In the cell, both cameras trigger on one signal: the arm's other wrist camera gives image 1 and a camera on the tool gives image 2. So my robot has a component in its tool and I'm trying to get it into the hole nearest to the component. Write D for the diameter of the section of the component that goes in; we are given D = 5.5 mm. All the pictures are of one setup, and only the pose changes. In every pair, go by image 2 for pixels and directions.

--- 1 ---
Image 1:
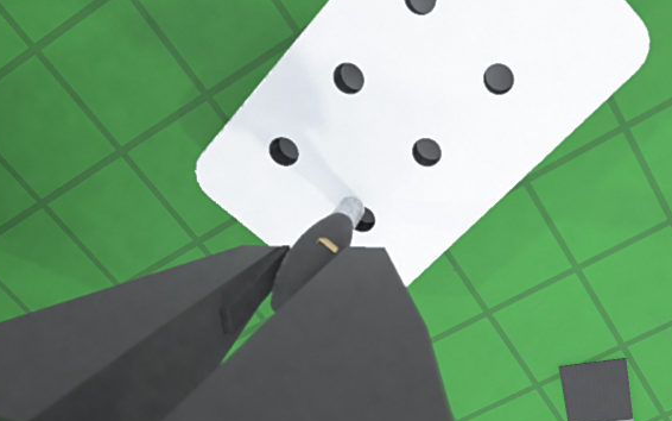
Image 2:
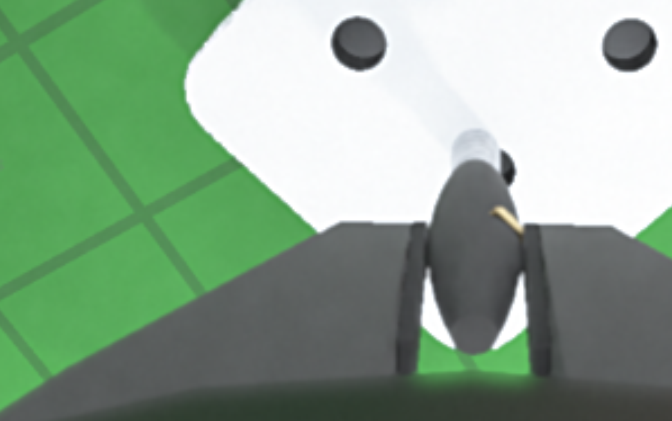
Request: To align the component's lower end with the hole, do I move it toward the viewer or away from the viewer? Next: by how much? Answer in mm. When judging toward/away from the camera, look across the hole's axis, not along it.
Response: Away, 3 mm
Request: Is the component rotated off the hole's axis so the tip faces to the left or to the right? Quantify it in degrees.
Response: Left, 0.1°
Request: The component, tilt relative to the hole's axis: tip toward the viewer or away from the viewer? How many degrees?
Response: Toward, 2.0°
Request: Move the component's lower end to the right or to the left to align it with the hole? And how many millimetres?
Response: Right, 2 mm
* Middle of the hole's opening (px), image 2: x=489, y=171
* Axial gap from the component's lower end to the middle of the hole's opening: 0 mm

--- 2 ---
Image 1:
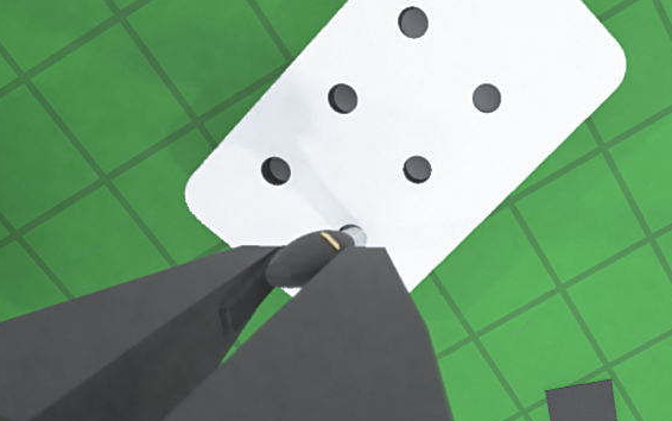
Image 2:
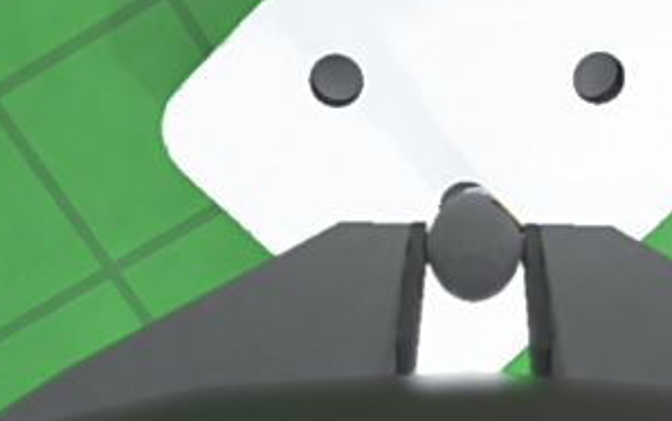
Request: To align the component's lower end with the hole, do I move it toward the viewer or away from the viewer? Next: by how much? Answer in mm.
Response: 0 mm
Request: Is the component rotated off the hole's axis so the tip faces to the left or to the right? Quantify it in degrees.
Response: Right, 2.5°
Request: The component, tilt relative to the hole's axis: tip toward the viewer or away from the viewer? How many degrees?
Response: Away, 8.6°
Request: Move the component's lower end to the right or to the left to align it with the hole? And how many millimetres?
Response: Left, 1 mm
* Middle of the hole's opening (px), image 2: x=465, y=206
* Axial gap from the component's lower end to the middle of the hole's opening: 1 mm

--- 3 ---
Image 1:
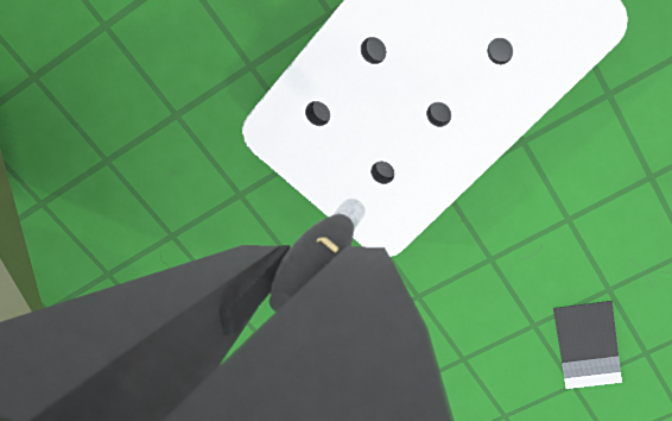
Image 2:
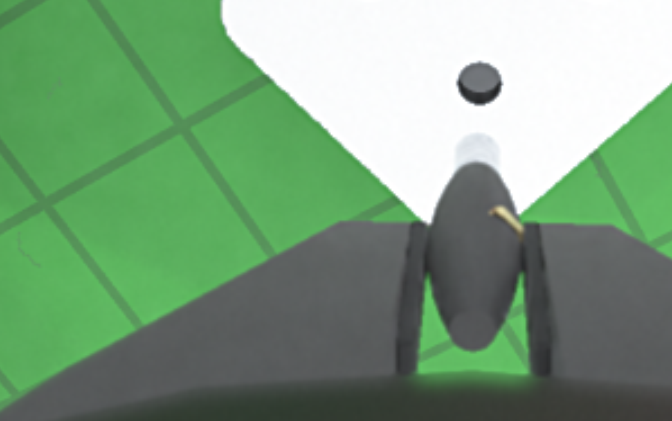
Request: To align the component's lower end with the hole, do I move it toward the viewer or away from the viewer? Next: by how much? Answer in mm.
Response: 0 mm
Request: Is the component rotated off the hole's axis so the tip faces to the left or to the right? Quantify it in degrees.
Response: Left, 0.1°
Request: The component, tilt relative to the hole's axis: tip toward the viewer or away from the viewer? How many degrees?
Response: 0.0°
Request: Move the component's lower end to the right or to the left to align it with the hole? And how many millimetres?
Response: 0 mm
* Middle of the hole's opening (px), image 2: x=479, y=83
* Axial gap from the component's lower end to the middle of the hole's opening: 27 mm

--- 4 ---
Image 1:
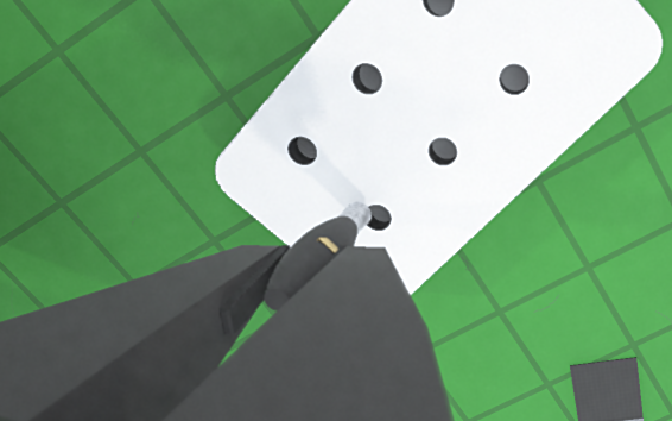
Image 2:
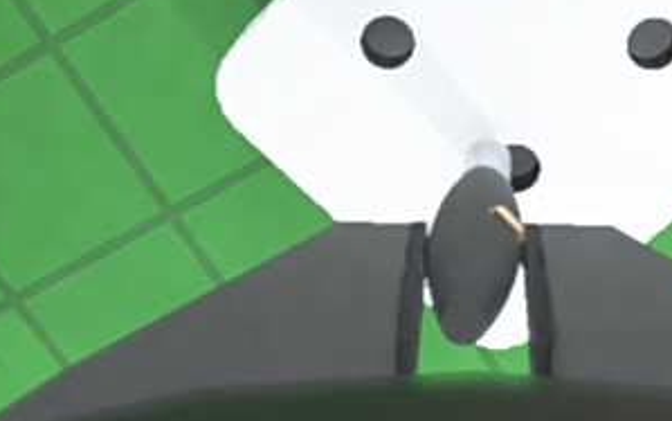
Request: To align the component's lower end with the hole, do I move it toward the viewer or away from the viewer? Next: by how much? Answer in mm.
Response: Away, 2 mm
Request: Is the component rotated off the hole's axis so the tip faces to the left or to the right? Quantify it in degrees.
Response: Right, 3.0°
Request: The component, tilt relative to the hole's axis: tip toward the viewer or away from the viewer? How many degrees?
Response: Away, 0.4°
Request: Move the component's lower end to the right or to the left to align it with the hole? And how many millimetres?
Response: Right, 3 mm
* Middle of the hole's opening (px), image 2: x=514, y=168
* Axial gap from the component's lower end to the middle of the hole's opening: 2 mm

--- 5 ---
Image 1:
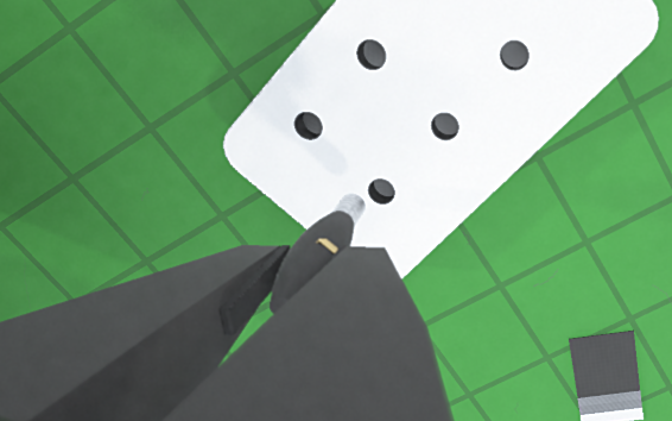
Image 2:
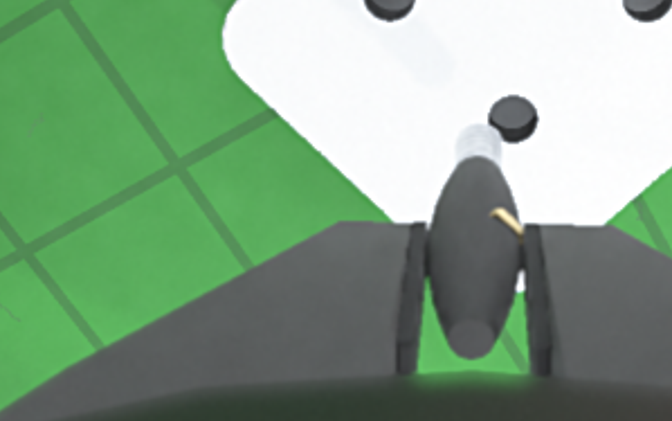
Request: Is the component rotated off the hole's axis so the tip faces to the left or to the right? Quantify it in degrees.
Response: Right, 0.9°
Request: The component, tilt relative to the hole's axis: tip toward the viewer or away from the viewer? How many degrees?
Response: Toward, 3.8°
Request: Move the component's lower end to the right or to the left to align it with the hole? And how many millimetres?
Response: Right, 4 mm
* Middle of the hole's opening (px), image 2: x=513, y=119
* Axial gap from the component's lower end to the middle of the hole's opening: 9 mm
